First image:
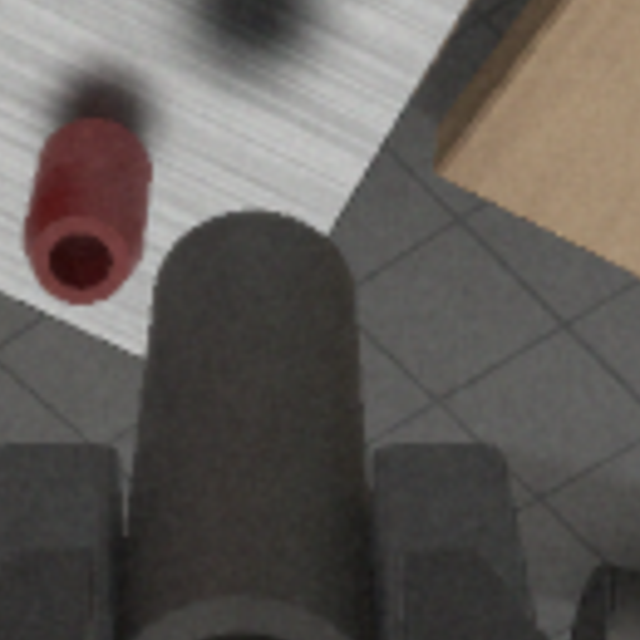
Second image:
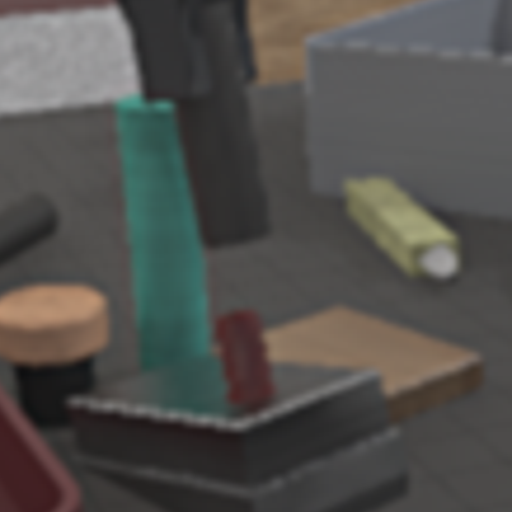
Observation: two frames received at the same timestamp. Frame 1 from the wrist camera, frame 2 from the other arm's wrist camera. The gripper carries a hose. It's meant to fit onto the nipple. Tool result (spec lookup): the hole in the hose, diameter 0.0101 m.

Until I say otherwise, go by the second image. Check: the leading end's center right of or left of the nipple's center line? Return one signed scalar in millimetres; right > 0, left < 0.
2.8
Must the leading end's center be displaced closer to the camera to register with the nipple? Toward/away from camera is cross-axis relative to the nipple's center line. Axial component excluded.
Yes
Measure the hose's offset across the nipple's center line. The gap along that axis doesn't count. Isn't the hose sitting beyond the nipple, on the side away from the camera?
Yes
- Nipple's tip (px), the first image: (80, 261)
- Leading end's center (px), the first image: (254, 299)
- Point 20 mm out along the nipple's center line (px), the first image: (58, 401)
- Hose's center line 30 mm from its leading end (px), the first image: (247, 553)
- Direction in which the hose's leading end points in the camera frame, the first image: [0.02, -0.30, 0.95]
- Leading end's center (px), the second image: (237, 239)
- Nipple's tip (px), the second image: (236, 314)
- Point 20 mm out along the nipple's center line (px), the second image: (215, 208)
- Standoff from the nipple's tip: 11.8 mm
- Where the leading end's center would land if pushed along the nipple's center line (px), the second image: (248, 299)
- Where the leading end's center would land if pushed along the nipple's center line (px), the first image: (254, 223)
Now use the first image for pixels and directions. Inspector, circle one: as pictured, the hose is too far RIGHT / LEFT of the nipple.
Right
